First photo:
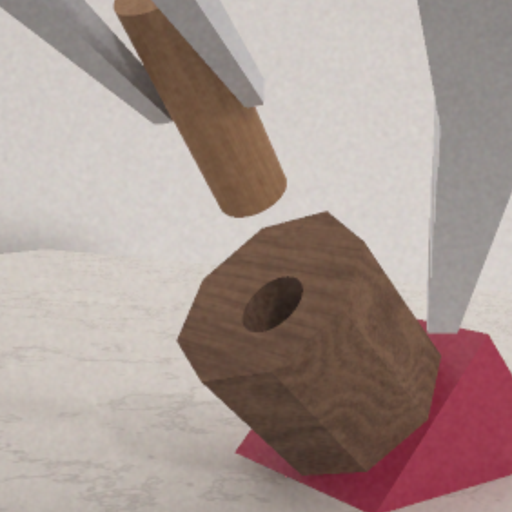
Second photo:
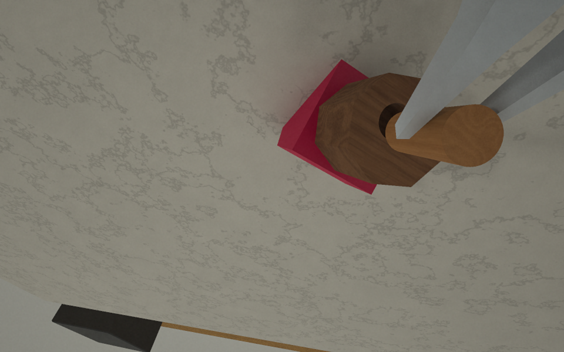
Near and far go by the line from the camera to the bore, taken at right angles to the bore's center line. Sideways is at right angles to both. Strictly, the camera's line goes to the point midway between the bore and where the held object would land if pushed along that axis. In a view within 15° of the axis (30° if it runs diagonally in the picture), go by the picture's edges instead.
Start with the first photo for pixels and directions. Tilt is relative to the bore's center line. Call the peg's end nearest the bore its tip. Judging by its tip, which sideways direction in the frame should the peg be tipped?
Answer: Right
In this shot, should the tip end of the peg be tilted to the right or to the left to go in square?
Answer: It should be tilted to the right.
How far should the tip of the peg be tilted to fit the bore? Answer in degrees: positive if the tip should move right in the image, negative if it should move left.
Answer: +10°
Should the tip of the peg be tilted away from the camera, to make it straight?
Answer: No
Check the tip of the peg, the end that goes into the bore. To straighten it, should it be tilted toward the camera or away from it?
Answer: Toward the camera
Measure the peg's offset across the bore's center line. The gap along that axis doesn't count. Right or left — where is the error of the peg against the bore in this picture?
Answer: Right
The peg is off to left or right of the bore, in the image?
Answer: Right
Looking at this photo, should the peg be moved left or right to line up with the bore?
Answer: It should be moved left.
